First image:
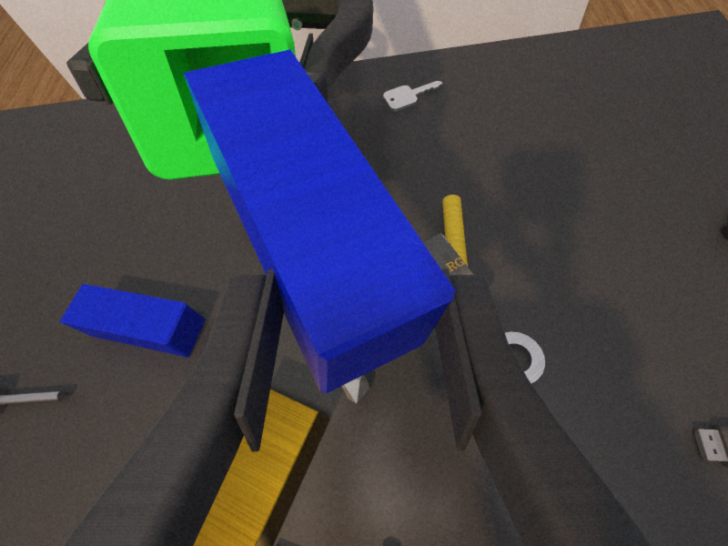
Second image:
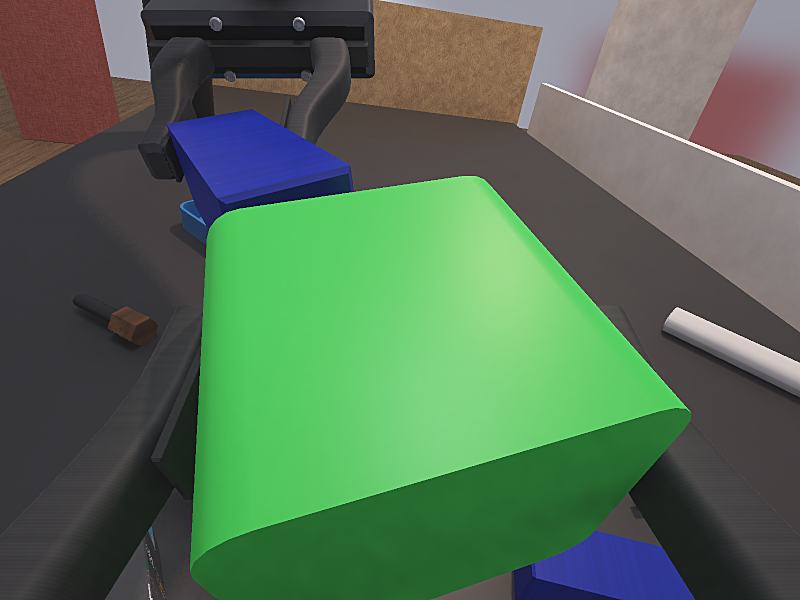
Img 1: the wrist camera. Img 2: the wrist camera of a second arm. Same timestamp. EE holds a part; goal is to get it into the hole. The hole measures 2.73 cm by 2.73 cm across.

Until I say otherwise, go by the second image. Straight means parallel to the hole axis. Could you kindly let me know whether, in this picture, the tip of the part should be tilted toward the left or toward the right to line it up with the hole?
The tip should be tilted toward the left.

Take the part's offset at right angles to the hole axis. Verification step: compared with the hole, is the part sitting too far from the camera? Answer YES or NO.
NO

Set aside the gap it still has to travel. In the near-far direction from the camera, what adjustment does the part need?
Move it farther from the camera.

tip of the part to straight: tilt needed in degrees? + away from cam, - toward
+9°

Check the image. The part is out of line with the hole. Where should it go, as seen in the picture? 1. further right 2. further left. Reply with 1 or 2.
1

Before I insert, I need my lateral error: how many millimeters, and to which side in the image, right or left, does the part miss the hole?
5 mm, left

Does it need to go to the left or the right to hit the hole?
right
